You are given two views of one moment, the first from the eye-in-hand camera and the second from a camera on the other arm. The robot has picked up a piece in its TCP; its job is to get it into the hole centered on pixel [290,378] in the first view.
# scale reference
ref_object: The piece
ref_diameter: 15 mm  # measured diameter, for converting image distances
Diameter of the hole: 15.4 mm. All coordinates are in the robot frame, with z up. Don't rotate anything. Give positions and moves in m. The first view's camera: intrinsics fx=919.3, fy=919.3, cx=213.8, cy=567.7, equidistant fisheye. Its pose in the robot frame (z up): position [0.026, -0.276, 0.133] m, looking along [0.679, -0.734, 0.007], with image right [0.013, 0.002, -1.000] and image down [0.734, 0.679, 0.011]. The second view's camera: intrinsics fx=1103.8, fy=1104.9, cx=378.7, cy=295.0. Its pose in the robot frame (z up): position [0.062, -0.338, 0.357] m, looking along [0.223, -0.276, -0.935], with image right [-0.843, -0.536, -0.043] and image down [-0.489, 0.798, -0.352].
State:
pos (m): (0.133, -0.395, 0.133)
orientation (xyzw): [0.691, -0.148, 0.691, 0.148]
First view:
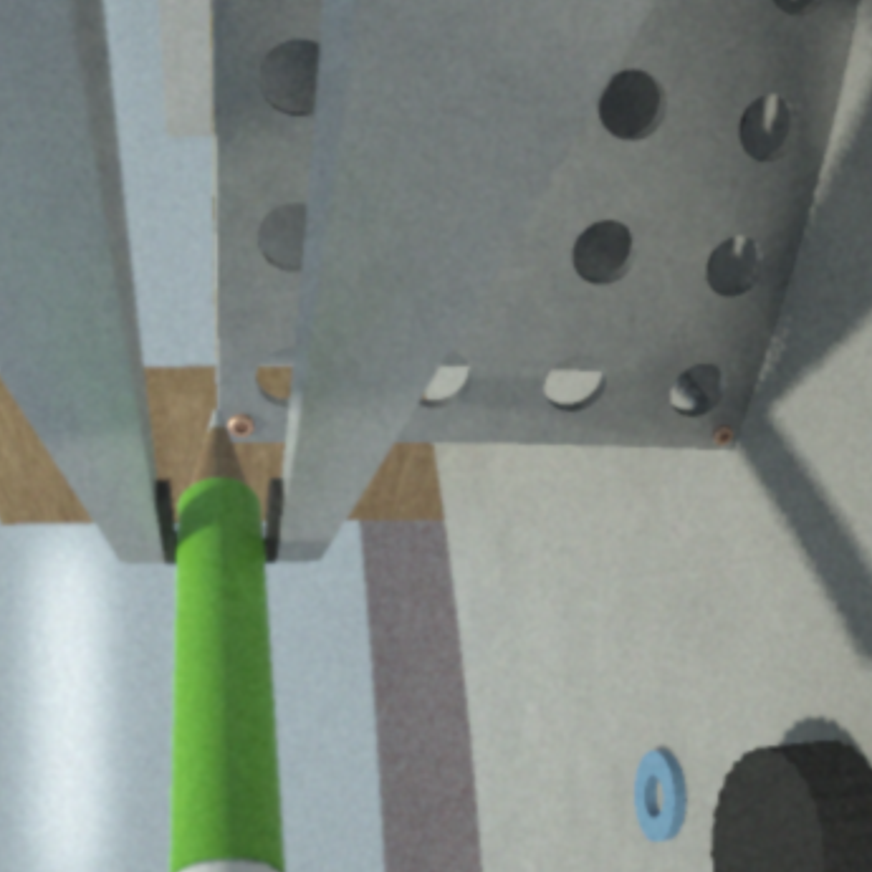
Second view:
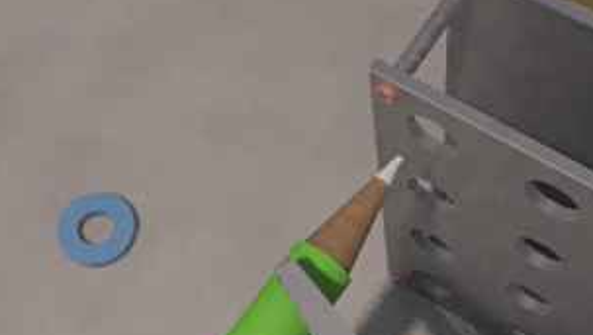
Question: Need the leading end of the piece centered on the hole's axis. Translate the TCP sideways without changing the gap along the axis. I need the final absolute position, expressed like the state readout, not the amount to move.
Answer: (0.134, -0.395, 0.117)

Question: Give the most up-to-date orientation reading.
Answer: [0.691, -0.148, 0.691, 0.148]

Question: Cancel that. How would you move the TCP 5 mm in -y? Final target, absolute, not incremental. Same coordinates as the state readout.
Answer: (0.133, -0.400, 0.133)
